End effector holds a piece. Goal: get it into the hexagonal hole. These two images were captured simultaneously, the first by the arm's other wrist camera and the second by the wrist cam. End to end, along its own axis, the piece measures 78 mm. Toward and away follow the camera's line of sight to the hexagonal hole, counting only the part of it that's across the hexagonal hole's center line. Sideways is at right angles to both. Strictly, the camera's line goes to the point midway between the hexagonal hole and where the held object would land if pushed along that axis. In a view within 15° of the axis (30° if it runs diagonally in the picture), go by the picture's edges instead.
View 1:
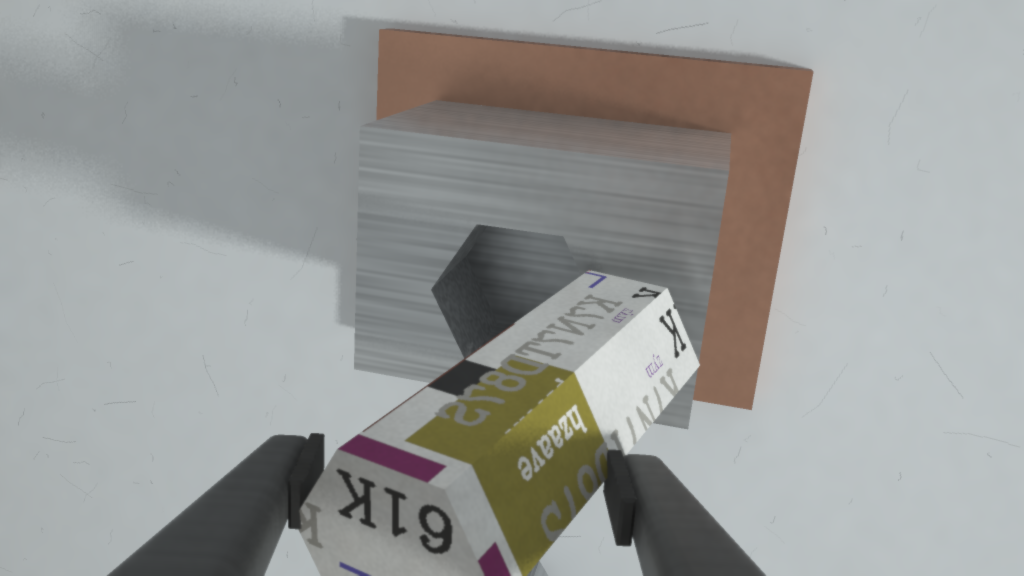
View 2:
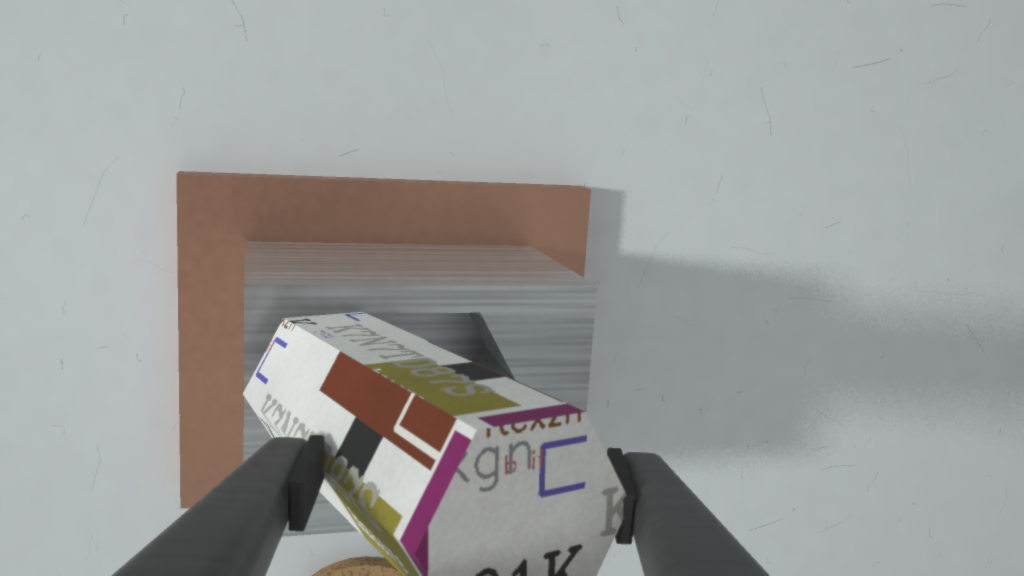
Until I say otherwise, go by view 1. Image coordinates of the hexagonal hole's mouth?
(513, 302)

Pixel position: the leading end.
(621, 344)

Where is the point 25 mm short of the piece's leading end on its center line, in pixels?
(567, 395)

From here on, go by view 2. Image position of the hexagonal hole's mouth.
(435, 384)

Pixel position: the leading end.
(324, 383)

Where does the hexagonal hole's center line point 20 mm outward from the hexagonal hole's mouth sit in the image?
(454, 416)

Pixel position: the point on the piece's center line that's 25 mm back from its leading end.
(372, 416)

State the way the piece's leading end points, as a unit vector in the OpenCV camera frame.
[-0.52, -0.14, 0.85]

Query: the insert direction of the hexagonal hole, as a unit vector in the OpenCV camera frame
[-0.27, -0.21, 0.94]

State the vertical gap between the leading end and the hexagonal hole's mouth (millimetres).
6.4

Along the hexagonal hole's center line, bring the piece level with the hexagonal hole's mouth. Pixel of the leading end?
(322, 374)

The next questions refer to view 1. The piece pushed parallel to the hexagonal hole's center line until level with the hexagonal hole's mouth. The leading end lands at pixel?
(624, 333)

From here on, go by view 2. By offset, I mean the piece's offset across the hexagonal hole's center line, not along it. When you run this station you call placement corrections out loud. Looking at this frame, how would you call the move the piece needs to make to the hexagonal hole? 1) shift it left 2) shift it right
2

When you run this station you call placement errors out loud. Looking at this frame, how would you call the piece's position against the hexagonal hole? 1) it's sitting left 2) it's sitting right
1

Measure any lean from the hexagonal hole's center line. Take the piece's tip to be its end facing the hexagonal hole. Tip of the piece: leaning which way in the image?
Left

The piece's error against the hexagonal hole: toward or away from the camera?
Toward

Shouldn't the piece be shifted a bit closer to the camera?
No

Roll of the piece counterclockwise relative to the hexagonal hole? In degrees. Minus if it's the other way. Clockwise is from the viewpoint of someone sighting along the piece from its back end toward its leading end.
1

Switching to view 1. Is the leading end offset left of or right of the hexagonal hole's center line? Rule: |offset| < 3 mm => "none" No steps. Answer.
right
